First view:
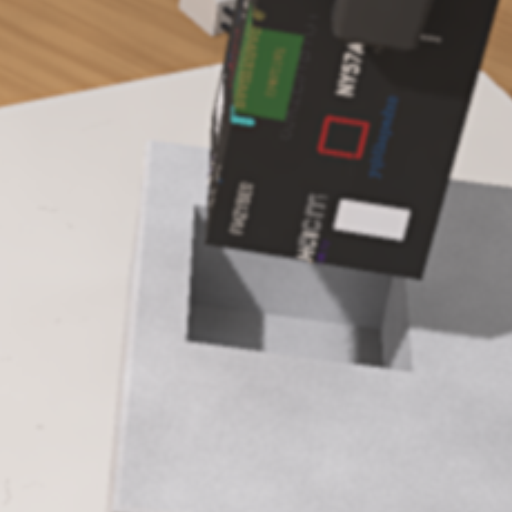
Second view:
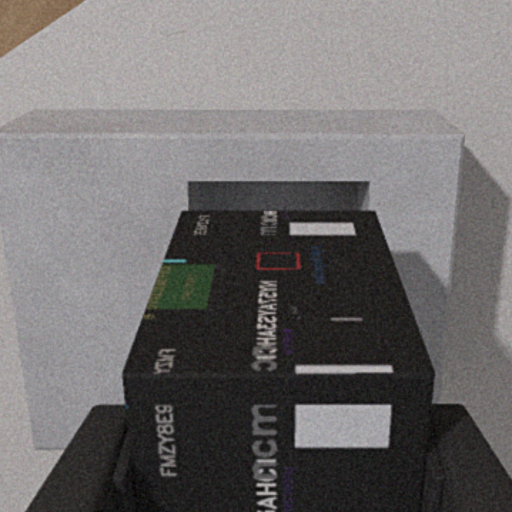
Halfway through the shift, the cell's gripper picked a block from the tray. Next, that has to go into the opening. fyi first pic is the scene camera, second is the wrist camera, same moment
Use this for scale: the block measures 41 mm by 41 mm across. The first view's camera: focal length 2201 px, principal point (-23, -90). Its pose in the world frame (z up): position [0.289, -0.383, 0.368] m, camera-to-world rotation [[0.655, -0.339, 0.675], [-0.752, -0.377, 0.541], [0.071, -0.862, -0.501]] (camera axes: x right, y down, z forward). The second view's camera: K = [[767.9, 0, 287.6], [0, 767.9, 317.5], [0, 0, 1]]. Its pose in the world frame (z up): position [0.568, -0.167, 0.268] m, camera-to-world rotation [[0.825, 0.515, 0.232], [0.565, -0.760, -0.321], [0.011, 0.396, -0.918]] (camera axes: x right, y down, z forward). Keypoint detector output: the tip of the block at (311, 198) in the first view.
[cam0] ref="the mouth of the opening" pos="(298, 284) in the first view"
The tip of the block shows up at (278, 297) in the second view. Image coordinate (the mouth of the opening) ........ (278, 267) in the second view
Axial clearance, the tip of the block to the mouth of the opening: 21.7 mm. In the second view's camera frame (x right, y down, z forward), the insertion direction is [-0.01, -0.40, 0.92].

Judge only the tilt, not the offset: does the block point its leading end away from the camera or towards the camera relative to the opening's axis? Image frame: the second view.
Towards

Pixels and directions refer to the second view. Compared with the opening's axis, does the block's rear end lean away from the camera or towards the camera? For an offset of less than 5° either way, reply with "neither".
neither

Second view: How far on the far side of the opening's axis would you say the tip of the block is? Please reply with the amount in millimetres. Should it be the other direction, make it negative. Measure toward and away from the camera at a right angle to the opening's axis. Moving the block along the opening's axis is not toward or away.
-1

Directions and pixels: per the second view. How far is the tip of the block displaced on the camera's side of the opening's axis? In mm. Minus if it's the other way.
1

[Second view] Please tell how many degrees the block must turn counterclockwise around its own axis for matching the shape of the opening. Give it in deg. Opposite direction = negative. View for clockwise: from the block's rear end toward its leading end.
0.0

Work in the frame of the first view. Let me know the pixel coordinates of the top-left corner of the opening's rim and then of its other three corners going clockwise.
(193, 204), (402, 231), (412, 372), (185, 341)

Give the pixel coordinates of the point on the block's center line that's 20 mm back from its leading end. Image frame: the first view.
(331, 115)

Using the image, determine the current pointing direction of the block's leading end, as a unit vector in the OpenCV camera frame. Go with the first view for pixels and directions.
[-0.11, 0.86, 0.50]

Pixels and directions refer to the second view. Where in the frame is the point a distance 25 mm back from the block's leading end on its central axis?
(278, 350)

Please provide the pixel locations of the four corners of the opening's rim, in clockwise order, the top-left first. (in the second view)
(187, 181), (369, 181), (362, 346), (195, 346)

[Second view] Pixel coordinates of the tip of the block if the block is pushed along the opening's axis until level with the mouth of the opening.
(278, 265)

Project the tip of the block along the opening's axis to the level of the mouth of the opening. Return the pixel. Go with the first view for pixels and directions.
(295, 284)

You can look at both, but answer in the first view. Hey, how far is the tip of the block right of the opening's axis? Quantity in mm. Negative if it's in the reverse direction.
-1
